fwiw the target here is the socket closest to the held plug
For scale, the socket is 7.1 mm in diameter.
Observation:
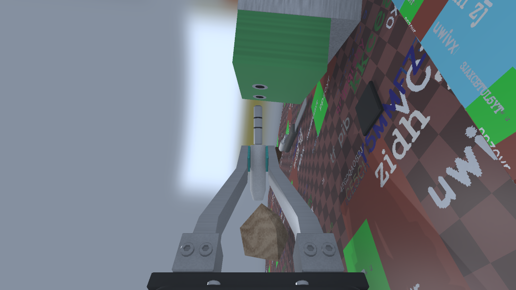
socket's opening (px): (259, 86)
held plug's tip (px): (258, 105)
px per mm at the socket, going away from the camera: 0.4
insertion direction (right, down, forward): [0.10, -0.99, 0.06]
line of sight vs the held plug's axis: 76 degrees
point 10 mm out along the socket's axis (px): (258, 100)
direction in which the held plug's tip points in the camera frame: [0.00, -1.00, 0.06]
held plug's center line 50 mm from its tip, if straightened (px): (251, 171)
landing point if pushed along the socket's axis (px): (259, 88)
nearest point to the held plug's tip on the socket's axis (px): (258, 104)

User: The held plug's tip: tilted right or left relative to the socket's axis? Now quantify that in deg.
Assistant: left, 6 degrees

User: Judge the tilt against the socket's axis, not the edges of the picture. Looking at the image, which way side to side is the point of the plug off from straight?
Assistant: Left

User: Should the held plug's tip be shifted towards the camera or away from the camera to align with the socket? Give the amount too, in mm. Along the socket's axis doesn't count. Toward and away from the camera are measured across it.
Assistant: Can't tell exactly from this view: probably between 8 mm towards and 3 mm away. A closer look or another angle would help.
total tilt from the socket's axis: 6 degrees
